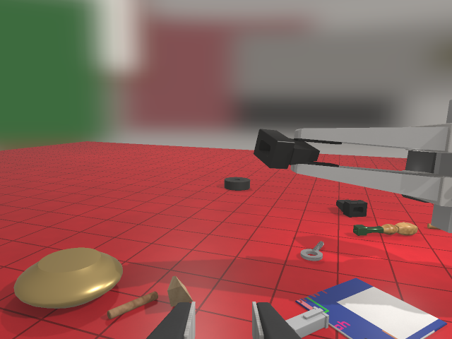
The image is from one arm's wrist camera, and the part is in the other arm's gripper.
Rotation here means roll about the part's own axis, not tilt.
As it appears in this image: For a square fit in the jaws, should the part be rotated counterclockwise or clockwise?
counterclockwise
